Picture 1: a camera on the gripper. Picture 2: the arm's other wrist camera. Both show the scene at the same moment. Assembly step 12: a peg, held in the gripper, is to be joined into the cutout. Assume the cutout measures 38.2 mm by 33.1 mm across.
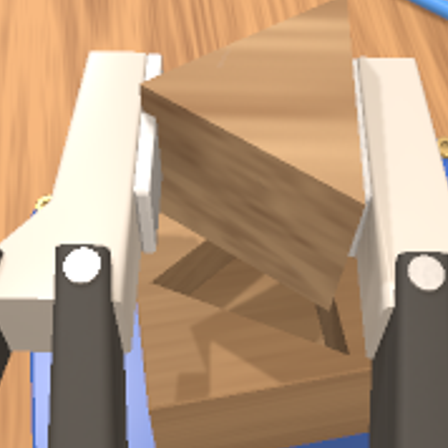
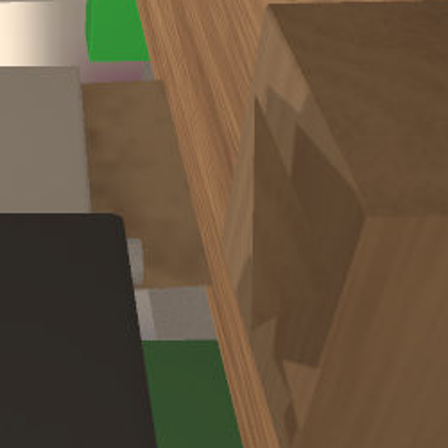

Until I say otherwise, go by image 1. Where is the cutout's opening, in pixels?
(266, 263)
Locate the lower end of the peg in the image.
(266, 211)
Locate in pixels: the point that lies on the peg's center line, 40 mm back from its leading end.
(282, 89)
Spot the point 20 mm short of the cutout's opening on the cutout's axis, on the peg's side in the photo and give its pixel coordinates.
(272, 214)
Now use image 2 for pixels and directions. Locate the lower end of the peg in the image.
(175, 214)
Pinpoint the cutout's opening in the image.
(274, 233)
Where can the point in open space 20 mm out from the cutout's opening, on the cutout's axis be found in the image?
(135, 235)
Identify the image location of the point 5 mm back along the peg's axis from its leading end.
(141, 216)
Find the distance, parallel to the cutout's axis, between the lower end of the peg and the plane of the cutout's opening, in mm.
13.6 mm
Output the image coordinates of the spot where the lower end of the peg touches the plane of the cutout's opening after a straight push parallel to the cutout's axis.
(268, 212)
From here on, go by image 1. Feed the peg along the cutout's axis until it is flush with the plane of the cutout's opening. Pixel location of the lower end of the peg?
(262, 244)
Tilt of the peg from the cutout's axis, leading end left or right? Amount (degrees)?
left, 1°
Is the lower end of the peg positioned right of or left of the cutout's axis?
left
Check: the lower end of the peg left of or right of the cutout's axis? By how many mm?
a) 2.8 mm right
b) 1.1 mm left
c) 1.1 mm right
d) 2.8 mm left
b
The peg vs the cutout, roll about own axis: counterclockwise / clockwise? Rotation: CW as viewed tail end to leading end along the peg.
clockwise
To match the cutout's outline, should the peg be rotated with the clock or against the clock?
against
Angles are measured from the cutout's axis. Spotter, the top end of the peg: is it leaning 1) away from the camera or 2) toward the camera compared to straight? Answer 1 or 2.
2
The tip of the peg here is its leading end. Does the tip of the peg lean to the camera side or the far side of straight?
It leans to the far side, by 2°.
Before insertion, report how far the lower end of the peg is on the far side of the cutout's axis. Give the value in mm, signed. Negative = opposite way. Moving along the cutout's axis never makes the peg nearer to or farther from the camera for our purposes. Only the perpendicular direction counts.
3.8
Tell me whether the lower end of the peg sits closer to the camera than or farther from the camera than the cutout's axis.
farther
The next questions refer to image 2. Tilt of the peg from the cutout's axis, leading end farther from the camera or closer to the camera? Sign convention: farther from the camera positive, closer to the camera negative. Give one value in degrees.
1
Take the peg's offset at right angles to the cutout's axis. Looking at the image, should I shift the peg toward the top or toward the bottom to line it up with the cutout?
Shift it toward the bottom of the image.
